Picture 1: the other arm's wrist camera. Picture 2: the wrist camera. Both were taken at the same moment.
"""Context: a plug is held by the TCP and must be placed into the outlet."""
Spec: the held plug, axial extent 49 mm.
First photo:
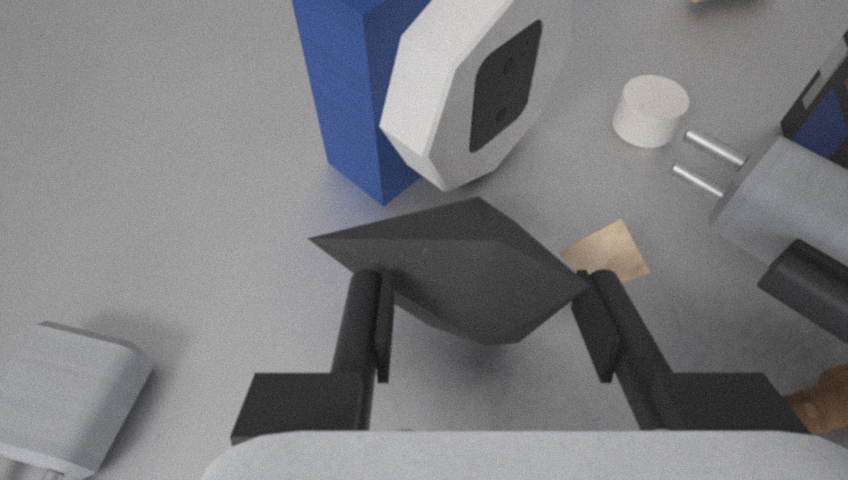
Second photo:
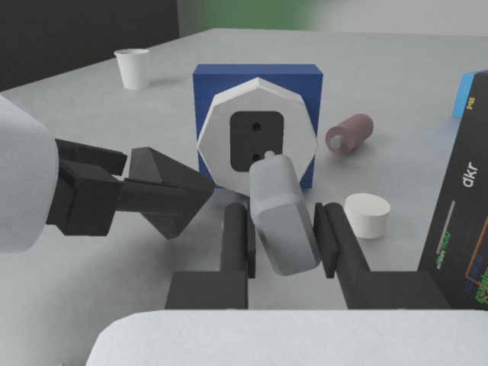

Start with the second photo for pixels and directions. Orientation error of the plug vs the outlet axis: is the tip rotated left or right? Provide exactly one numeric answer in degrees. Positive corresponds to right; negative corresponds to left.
0
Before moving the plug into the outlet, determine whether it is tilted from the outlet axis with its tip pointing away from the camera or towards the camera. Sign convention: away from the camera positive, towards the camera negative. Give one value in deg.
0
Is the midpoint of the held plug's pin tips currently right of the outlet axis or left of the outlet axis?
Right
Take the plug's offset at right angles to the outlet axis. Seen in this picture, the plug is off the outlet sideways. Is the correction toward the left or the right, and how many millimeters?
Toward the left, 8 mm
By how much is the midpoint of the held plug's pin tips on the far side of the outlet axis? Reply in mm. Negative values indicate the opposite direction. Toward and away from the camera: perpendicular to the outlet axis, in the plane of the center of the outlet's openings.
-6
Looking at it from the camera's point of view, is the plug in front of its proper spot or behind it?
front
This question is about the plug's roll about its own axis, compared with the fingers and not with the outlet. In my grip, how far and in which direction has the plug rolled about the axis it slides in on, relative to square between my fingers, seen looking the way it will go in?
20° counterclockwise
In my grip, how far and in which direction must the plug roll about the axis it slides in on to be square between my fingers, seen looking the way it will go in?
20° clockwise
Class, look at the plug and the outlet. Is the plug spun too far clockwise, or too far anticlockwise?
anticlockwise
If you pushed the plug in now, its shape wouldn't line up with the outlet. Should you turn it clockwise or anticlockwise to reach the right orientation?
Turn it clockwise.
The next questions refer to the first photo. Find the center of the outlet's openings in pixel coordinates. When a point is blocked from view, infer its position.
(504, 90)
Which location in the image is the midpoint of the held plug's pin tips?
(679, 150)
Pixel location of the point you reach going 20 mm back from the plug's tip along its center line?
(752, 192)
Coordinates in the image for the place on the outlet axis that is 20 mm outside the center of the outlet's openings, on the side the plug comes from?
(558, 123)
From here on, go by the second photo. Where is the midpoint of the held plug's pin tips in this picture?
(276, 173)
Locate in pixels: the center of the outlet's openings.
(256, 143)
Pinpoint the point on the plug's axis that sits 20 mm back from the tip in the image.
(280, 196)
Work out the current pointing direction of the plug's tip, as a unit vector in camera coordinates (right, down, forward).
[0.00, -0.48, 0.88]
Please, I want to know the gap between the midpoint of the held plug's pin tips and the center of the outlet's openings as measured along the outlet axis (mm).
52
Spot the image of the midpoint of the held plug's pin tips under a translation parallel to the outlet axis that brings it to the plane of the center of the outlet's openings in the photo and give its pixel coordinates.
(269, 131)
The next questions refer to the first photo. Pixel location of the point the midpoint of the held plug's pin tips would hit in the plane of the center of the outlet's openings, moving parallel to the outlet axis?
(522, 61)
